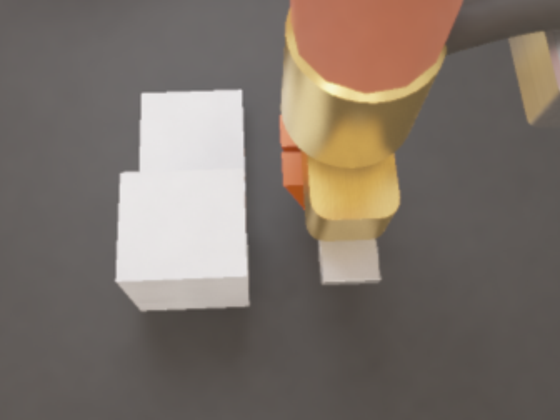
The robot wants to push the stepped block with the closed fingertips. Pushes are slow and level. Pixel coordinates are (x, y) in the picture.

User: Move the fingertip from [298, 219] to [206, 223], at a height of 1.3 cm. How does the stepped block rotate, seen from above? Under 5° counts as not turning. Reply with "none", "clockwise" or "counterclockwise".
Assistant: none

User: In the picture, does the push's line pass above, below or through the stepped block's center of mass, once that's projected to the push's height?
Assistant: Through it

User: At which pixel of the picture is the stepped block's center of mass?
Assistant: [190, 217]

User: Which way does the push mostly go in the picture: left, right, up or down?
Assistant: left
